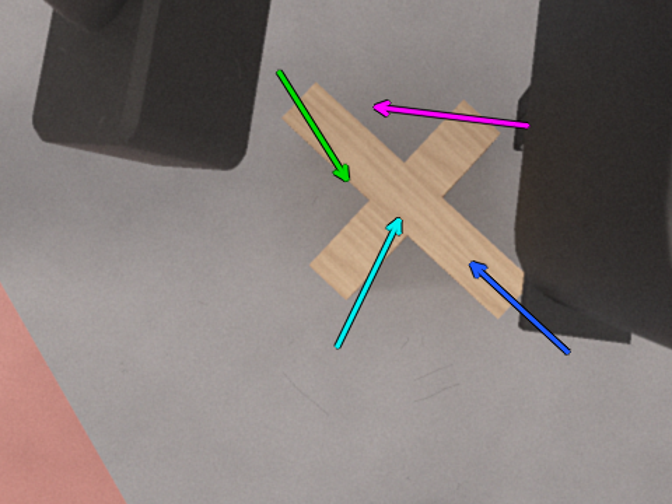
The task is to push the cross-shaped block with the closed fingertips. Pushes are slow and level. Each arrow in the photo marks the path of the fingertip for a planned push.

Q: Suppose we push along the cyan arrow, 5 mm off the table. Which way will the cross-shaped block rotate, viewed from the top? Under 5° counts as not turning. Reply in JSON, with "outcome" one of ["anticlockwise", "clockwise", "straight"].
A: {"outcome": "clockwise"}
